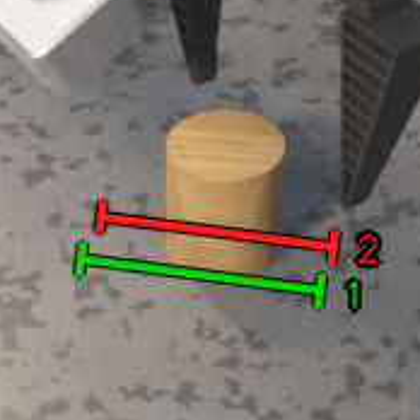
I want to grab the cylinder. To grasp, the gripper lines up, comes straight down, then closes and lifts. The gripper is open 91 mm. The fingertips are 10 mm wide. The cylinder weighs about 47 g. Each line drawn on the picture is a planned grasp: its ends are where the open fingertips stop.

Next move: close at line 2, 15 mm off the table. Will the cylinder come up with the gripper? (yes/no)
yes
